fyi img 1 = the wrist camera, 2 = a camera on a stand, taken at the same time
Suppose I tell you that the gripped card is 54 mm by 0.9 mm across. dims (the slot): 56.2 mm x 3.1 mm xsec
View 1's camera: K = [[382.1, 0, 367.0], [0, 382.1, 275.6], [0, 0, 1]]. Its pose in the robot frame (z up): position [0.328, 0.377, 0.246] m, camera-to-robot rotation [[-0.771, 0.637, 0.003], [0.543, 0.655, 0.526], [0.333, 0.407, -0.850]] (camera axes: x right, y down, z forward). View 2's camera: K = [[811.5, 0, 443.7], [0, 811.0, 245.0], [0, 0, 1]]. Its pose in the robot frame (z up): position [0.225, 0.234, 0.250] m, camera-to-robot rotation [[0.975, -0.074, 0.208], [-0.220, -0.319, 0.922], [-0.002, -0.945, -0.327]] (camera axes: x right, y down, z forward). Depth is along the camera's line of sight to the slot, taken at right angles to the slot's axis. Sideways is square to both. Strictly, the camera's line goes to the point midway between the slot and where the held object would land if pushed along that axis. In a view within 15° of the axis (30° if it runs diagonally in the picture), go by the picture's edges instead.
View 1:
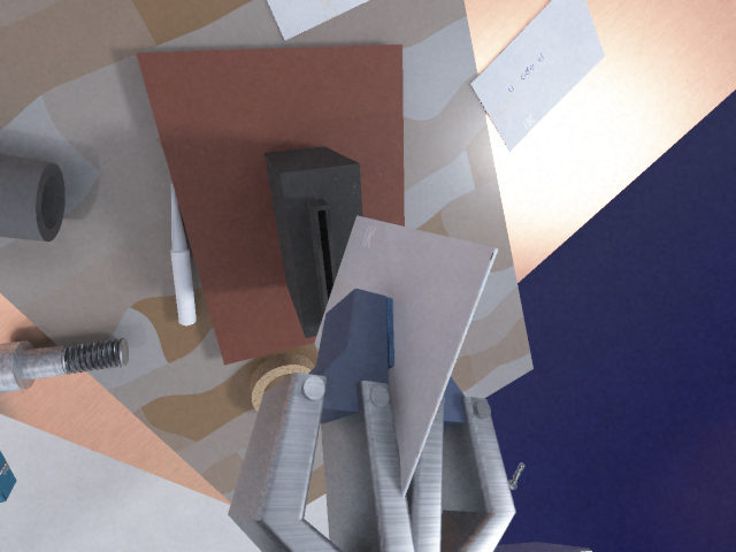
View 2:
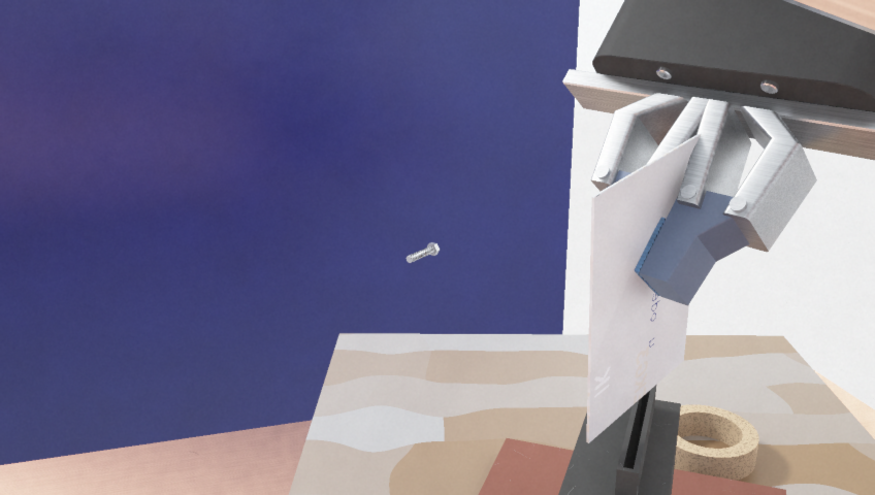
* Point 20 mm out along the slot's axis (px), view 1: (342, 297)
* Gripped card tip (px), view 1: (336, 280)
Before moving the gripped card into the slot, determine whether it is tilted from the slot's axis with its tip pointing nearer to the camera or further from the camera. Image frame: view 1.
Further
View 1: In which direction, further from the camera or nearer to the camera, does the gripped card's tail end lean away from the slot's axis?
Nearer
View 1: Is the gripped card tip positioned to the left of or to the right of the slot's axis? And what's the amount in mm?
1.3 mm right
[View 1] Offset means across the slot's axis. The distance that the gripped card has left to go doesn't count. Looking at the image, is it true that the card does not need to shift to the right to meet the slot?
Yes
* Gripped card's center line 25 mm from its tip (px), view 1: (354, 297)
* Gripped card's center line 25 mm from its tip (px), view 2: (641, 338)
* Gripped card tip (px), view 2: (637, 399)
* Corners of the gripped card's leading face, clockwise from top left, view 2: (589, 440), (679, 361), (681, 362), (591, 441)
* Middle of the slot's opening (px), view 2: (638, 421)
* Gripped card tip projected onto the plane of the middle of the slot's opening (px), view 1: (330, 271)
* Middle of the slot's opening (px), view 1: (328, 275)
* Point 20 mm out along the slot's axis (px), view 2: (643, 368)
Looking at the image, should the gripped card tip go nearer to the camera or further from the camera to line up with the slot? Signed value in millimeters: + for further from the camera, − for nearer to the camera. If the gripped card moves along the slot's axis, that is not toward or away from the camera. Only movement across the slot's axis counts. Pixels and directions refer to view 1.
1.1
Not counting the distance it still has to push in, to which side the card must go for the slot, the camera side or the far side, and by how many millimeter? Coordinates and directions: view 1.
To the far side, 1.1 mm.
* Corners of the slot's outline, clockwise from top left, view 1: (317, 211), (325, 209), (338, 330), (331, 331)
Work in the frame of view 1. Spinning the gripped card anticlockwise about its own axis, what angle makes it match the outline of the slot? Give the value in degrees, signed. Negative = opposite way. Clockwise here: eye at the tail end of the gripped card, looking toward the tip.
27.2
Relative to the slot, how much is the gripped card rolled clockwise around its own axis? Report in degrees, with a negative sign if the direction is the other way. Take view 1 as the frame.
27.2
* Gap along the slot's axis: 9.2 mm
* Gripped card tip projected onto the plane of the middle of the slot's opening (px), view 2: (635, 423)
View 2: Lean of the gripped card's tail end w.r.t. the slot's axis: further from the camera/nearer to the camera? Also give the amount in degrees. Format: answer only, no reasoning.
11.8° nearer
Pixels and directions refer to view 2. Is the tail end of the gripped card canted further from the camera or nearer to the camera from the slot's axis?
Nearer
